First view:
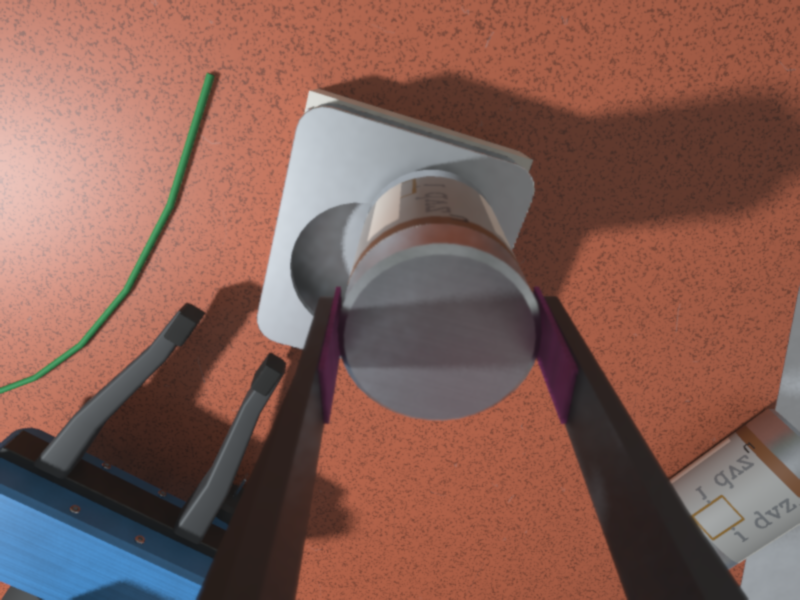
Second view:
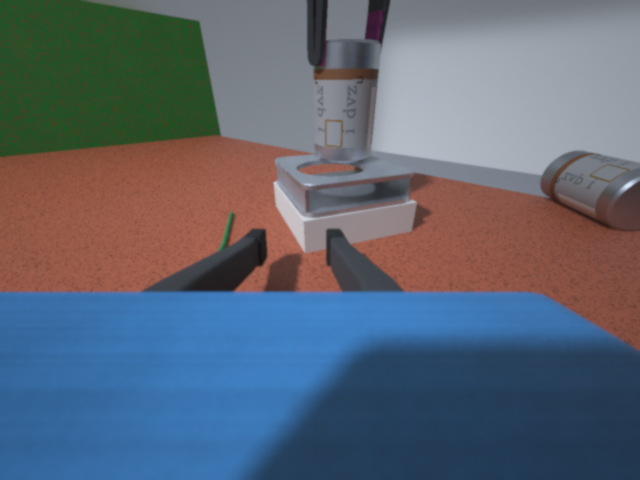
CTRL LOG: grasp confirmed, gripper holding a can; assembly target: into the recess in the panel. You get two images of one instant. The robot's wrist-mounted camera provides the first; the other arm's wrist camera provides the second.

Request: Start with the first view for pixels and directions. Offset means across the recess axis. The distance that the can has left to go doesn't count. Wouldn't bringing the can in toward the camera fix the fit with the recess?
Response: No
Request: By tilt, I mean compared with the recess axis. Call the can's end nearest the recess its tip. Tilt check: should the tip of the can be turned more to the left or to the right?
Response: left
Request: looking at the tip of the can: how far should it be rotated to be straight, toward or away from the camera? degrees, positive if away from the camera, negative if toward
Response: +3°
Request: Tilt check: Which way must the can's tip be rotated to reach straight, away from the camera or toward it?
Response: The tip must be rotated 3° away from the camera.
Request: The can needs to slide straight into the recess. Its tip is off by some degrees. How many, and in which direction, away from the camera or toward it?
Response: 3 degrees, toward the camera.
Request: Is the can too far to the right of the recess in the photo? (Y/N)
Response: Y
